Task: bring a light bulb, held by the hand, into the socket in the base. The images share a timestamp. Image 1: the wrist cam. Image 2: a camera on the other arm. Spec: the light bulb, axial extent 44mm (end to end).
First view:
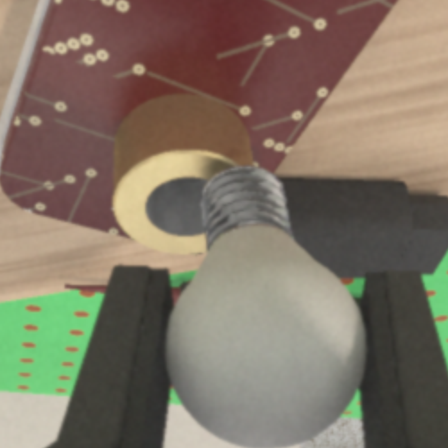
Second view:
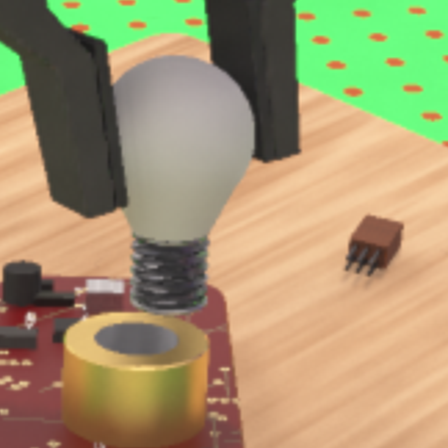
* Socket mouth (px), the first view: [187, 208]
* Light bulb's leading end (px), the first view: [242, 195]
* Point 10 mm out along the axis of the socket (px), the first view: [191, 251]
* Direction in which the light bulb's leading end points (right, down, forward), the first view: [-0.14, -0.78, 0.60]
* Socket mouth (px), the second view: [136, 338]
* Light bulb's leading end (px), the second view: [168, 303]
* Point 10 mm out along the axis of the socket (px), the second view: [138, 284]
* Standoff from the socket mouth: 3.1 mm
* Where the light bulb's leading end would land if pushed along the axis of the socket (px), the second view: [167, 319]
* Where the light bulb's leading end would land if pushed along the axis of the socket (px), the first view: [240, 181]
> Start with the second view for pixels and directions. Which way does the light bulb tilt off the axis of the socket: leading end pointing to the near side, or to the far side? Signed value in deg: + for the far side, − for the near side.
-1
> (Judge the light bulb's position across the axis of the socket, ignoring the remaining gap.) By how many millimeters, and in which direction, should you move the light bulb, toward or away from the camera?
9.2 mm toward the camera
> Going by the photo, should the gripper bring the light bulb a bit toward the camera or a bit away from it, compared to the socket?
A bit toward the camera, 9.2 mm.
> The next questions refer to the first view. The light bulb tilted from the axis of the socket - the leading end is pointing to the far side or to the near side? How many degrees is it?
Far side, 1°
